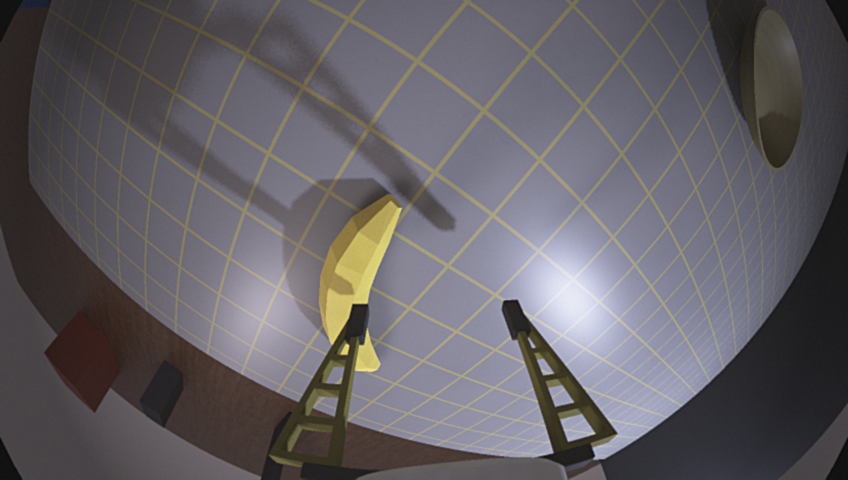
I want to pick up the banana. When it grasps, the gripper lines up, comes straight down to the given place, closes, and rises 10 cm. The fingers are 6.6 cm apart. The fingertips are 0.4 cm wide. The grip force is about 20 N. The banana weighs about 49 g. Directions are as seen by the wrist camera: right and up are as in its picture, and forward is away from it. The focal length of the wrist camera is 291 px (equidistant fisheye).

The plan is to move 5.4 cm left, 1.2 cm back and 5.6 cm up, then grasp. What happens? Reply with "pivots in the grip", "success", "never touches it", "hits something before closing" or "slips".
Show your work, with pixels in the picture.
Open fingertips: (259, 193) and (390, 186)
Their height above the table: 1.3 cm
Way in: clear.
Between the pads: nothing. They close 1.2 cm to the side of it.
Answer: never touches it

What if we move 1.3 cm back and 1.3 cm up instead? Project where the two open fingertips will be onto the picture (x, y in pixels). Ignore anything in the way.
(363, 286) and (510, 283)
